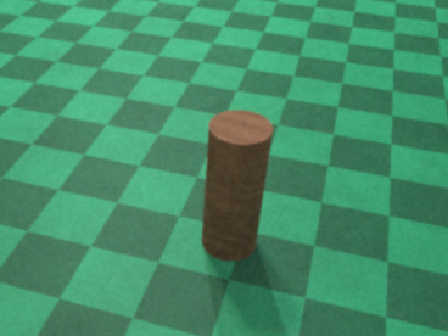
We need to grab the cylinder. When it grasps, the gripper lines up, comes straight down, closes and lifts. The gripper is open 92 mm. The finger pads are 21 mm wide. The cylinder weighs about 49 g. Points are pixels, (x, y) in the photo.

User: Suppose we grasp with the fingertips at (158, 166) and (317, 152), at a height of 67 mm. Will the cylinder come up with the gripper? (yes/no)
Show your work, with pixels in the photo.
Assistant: Way in: clear.
The fingers overlap it by 20 mm from their tips.
Width at the pads: 34 mm
Once gripped, the pads press on it head-on.
Weight: about 49 g
Center of mass: (234, 188), 4 mm horizontally from the middle of where it's gripped
The pads can hold that.
Answer: yes
